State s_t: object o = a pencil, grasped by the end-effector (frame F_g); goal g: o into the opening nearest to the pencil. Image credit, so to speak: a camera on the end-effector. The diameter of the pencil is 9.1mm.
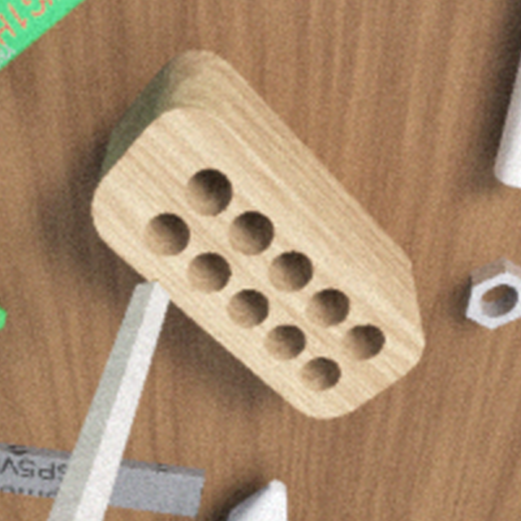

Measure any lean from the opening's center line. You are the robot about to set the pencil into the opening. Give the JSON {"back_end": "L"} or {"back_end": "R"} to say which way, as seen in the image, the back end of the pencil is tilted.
{"back_end": "L"}
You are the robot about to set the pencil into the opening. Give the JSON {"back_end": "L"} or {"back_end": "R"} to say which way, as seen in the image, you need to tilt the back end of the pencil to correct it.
{"back_end": "R"}
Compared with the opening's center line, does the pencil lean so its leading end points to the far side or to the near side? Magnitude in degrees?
8° to the far side
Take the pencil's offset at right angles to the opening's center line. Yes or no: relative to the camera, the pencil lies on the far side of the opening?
No
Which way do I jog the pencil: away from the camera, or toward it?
away
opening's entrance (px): (167, 235)
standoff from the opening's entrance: 25.4 mm
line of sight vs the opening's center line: 28°
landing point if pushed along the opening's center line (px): (165, 225)
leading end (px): (157, 280)
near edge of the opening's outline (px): (170, 212)
